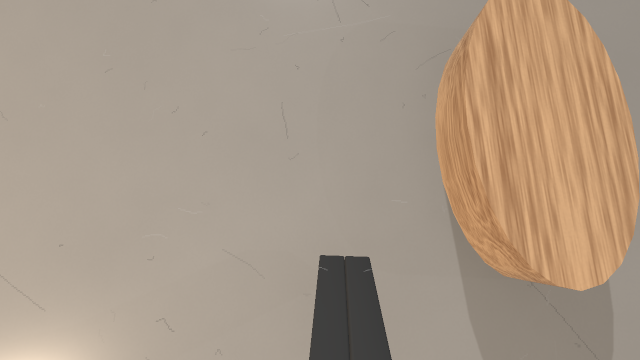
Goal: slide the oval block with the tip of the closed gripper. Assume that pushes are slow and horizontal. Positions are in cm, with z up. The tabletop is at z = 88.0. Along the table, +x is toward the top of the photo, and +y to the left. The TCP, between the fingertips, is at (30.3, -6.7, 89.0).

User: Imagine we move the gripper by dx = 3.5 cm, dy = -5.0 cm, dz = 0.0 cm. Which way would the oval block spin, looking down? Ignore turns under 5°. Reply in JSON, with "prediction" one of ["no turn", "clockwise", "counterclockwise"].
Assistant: {"prediction": "no turn"}
